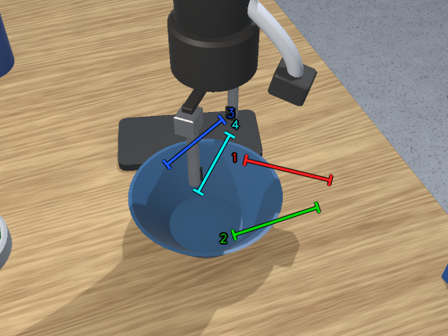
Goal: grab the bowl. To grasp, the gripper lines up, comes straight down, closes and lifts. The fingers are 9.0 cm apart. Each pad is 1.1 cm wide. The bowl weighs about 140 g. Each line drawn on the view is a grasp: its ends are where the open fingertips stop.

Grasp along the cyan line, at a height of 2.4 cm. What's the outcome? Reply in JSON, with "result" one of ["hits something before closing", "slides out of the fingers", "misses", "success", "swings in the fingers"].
{"result": "swings in the fingers"}
